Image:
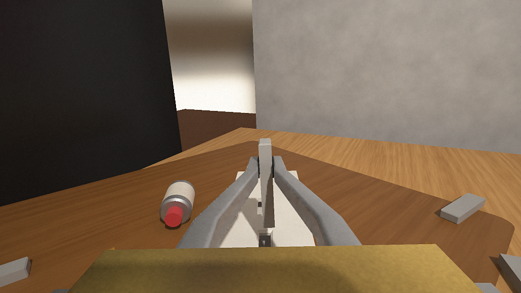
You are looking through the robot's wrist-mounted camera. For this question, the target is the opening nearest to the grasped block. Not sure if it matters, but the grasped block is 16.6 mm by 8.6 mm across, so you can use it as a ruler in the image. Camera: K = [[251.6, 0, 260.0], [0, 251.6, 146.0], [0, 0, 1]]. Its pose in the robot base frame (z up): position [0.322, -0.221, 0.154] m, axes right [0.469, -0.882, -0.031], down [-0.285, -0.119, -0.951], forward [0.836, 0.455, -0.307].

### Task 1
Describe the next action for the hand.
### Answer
Swing the grasped block's top 2° closer to the camera, pivoting on its tip. Shift the grasped block 3.5 mm left and 1.2 mm farther from the camera. Then push it straight in.
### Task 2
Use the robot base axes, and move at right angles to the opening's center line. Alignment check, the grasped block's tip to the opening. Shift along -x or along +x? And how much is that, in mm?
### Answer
0.6 mm -x
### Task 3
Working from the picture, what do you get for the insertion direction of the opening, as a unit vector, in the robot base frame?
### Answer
[0.00, 0.00, -1.00]
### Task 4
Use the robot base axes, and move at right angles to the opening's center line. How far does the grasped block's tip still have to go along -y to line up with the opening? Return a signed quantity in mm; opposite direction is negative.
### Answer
-3.6
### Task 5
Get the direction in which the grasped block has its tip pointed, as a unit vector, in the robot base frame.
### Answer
[-0.03, -0.04, -1.00]
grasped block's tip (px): (268,222)
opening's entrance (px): (264,238)
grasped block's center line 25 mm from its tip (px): (267,191)
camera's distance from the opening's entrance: 20.9 cm
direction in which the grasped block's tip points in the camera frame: [0.05, 0.96, 0.27]
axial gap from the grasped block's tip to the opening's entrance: 15.1 mm
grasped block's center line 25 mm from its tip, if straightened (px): (268,192)
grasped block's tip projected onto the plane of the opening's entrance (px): (269,239)
